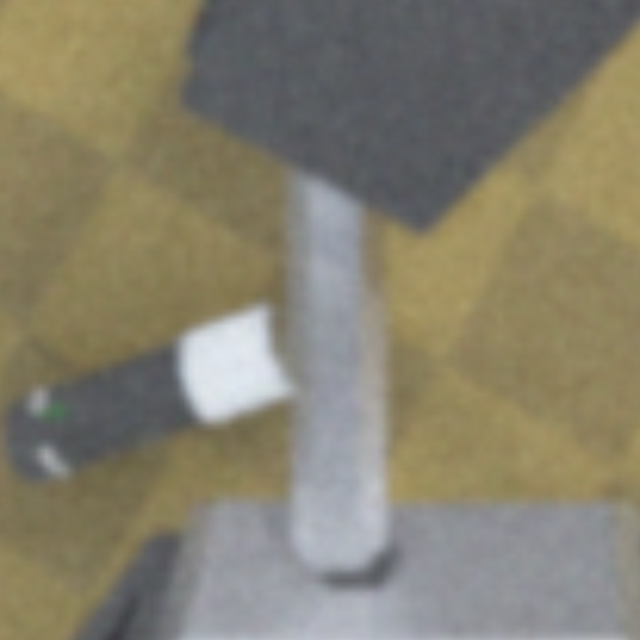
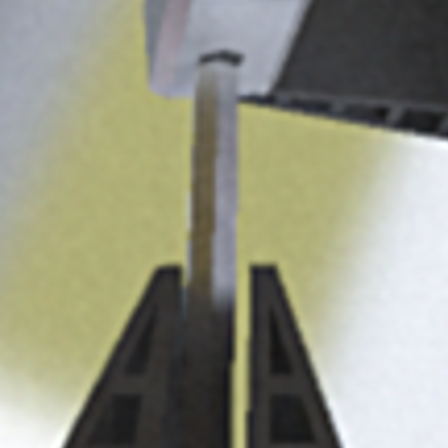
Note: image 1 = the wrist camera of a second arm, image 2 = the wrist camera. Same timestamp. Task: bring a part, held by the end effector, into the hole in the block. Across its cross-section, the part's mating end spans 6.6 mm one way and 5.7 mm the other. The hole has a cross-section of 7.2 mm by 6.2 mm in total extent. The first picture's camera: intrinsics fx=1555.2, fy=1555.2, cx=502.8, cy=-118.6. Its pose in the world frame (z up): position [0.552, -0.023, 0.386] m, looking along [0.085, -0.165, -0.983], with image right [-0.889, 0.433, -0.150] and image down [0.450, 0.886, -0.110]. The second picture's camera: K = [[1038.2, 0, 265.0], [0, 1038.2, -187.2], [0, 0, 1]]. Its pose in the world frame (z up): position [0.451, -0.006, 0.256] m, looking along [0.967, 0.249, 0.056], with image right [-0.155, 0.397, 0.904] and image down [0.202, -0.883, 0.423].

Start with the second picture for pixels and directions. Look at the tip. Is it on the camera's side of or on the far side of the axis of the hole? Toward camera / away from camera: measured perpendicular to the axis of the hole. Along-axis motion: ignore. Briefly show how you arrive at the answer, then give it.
The second picture: tip at (217, 69), hole at (220, 61)
The first picture: tip at (339, 548), hole at (357, 558)
Let g be the gap along the axis, d the offset away from the second picture's camera, and s the offset to the right in the second picture
s ≈ -0.6 mm
In the second picture it looks 1.0 mm out along the axis: 0.91 g + 0.42 d = 1.0
In the first picture it looks -1.3 mm across the axis (right is positive): -1.0 d + 0.08 s = -1.3
Solving: g = 0.5 mm, d = 1.3 mm
Answer: far side

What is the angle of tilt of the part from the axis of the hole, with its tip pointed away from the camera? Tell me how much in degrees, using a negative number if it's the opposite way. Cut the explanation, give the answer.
2

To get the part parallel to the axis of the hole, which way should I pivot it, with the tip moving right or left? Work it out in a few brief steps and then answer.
Tip at (217, 69)
30 mm back along its center line: (210, 308)
If it were straight, that would be at (243, 307)
The difference has a component of 33.1 px left
At about 8.62 px/mm, that's 33.1 / 8.62 = 3.8 mm
Its rear end leans asin(3.8 / 30) = 7° that way, so its tip points right
Answer: left

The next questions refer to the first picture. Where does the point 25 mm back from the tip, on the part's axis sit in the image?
(337, 219)

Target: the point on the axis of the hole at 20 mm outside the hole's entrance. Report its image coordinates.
(350, 316)

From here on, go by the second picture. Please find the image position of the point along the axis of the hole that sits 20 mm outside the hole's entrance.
(237, 212)

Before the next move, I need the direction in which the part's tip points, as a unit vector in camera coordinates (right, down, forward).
[0.00, -0.76, 0.65]

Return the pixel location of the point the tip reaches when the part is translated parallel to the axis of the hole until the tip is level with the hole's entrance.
(216, 66)

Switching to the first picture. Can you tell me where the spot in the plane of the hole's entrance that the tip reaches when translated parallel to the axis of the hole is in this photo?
(339, 554)

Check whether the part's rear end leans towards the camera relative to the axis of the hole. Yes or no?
no

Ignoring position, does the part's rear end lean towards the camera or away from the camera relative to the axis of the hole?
away

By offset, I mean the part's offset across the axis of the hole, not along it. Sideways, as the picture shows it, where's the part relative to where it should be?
Too far left

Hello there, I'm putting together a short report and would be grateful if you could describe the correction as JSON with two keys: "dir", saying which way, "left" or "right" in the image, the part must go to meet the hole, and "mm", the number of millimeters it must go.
{"dir": "right", "mm": 1.3}
